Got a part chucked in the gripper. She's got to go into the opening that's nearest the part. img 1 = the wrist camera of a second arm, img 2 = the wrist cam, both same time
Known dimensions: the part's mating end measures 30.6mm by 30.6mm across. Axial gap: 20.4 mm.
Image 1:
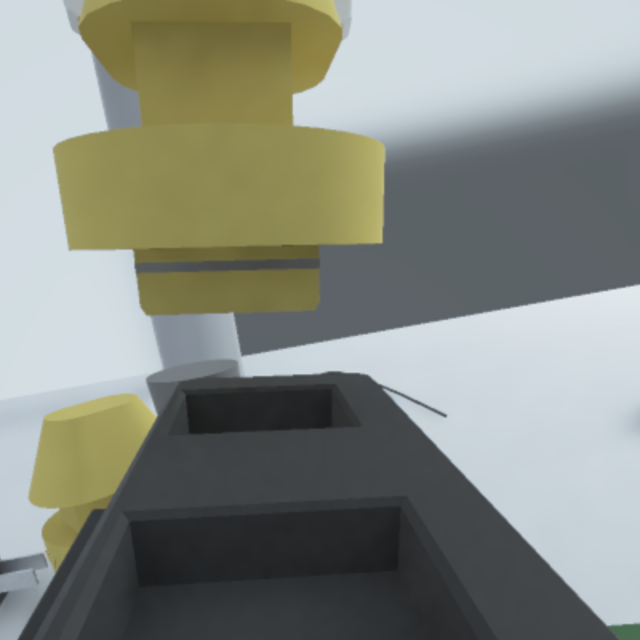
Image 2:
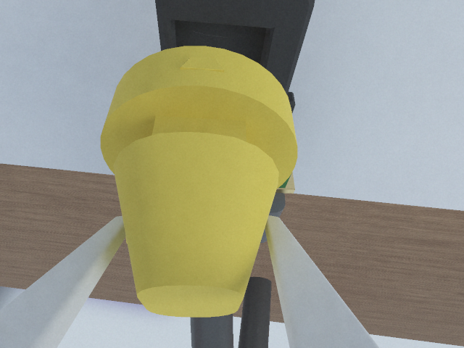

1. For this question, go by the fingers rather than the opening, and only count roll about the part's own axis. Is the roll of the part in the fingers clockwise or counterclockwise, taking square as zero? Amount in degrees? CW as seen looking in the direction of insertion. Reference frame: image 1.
4 degrees clockwise
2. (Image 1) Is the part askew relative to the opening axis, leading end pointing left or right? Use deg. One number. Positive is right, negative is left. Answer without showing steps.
0
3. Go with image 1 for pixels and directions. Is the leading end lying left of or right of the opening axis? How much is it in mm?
4 mm left
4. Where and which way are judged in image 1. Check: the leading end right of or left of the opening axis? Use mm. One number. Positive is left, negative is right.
4
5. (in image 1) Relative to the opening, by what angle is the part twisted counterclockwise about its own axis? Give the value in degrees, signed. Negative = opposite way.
0
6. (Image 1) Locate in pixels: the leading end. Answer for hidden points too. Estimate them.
(233, 305)
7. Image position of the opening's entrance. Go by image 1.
(260, 405)
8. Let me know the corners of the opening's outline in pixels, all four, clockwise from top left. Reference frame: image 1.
(184, 390), (332, 384), (356, 425), (164, 434)
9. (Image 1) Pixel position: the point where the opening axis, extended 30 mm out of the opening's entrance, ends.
(252, 252)
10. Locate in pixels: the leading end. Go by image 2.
(205, 104)
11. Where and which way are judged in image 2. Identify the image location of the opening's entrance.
(218, 68)
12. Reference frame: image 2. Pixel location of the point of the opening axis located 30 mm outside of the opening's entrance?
(217, 124)
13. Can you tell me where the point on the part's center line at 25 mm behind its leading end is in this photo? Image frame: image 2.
(201, 160)
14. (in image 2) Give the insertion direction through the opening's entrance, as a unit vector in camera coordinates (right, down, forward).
[-0.01, -0.82, 0.57]
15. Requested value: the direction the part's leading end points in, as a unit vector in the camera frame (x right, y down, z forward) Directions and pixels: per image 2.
[-0.01, -0.82, 0.57]
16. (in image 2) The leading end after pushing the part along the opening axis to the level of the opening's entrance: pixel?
(207, 68)
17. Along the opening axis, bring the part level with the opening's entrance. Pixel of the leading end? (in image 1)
(239, 406)
